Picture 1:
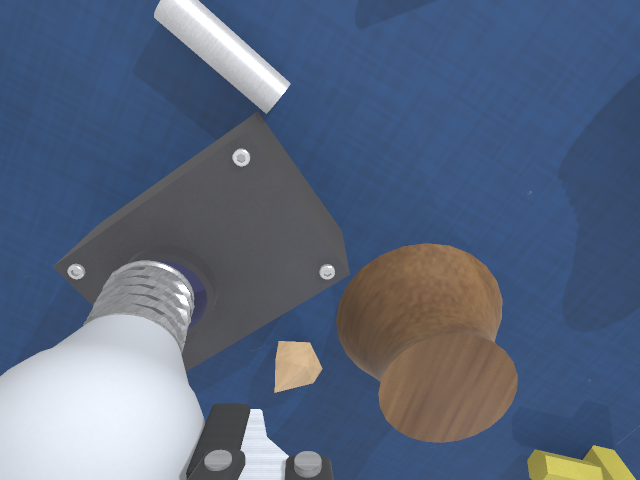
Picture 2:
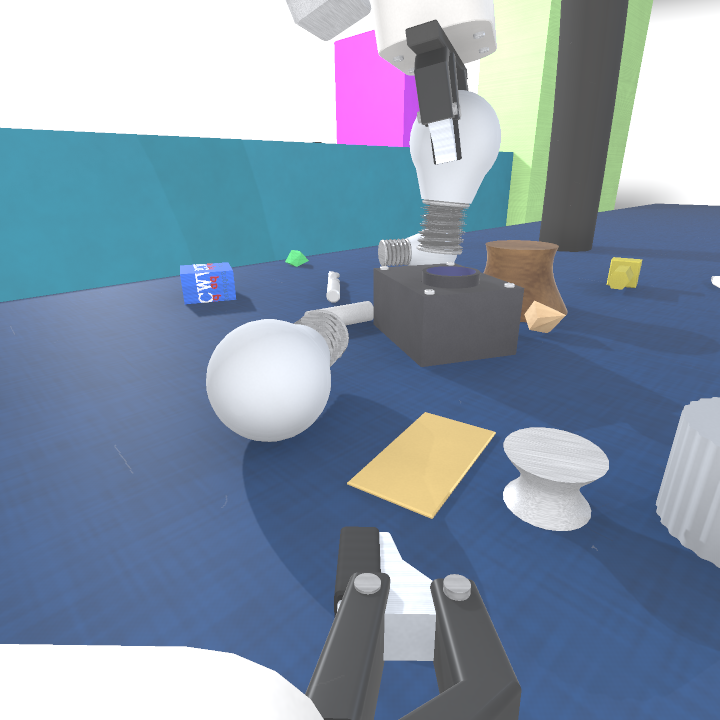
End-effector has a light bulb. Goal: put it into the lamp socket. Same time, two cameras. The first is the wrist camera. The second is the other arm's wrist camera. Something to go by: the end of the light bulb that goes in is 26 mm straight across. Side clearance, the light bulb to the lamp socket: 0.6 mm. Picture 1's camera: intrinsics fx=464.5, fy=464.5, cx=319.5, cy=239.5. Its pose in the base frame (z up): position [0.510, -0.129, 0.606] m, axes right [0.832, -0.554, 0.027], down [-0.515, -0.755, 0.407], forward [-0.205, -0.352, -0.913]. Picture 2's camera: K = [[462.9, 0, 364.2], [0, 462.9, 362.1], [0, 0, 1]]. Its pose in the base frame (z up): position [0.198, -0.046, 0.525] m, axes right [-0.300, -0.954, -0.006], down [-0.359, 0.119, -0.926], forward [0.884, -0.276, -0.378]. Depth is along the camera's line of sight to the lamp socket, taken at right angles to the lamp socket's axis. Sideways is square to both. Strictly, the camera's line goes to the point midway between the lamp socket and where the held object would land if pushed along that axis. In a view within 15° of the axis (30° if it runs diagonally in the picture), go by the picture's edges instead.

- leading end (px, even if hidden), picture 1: (151, 295)
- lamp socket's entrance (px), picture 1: (165, 298)
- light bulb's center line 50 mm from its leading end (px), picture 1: (95, 439)
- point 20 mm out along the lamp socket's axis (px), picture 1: (145, 334)
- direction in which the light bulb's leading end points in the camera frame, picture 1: [-0.09, -0.48, 0.87]
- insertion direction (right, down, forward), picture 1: [-0.03, -0.41, 0.91]
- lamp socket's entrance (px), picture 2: (451, 270)
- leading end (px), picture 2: (438, 251)
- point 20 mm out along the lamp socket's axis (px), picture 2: (453, 233)
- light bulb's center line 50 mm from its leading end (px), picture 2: (453, 151)
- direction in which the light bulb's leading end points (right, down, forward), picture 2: [-0.09, 0.93, 0.34]
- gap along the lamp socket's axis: 10.4 mm
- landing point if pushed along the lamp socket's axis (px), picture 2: (437, 270)
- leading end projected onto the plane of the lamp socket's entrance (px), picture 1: (161, 278)
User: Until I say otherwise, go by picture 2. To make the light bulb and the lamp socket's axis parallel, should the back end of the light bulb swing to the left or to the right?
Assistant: left
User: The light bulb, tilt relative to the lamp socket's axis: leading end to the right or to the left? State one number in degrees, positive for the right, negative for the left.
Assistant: -5
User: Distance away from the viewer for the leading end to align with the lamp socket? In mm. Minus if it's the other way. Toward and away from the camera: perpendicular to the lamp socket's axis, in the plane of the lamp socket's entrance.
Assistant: -0.7
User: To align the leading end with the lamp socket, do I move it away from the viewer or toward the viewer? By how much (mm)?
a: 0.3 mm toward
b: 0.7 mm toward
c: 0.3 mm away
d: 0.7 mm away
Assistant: b
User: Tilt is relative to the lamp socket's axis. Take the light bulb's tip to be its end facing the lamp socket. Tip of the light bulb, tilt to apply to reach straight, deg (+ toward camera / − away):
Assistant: -3°
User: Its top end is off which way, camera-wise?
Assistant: Away from the camera.
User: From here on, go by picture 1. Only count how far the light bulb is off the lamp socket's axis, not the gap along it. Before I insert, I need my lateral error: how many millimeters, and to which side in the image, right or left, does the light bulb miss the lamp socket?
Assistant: 3.9 mm, left
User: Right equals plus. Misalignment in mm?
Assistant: -3.9 mm
